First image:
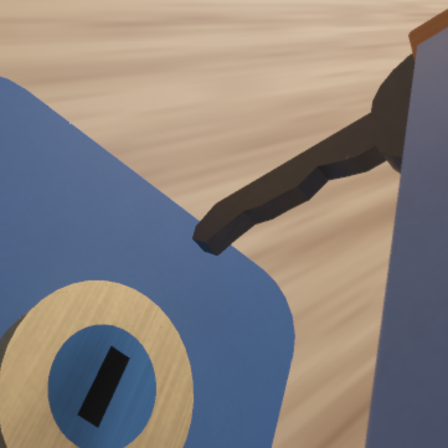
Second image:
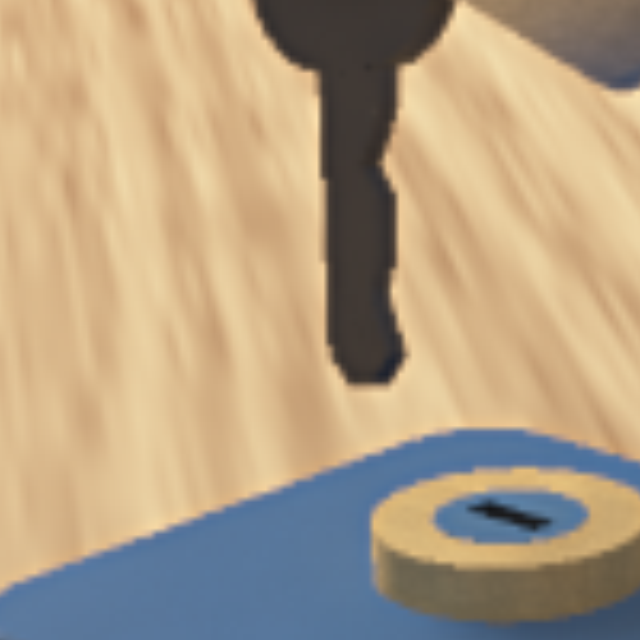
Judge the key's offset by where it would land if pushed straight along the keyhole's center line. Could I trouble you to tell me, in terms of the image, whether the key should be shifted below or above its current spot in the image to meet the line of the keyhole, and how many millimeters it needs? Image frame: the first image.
Below, 9 mm
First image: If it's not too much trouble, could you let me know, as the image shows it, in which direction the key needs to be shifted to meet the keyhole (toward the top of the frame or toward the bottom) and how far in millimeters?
Toward the bottom of the frame, 9 mm
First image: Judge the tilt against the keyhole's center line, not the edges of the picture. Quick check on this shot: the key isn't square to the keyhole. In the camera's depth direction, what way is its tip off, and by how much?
Toward the camera, 17°
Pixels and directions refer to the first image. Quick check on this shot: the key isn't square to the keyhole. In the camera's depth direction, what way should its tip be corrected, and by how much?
Away from the camera, 17°
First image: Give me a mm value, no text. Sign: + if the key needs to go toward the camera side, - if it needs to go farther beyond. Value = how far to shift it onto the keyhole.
17
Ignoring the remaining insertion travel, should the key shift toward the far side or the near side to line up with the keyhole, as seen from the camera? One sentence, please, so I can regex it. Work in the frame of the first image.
It should shift toward the near side.
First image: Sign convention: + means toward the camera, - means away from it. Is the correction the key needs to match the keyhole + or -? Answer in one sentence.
The correction is +.
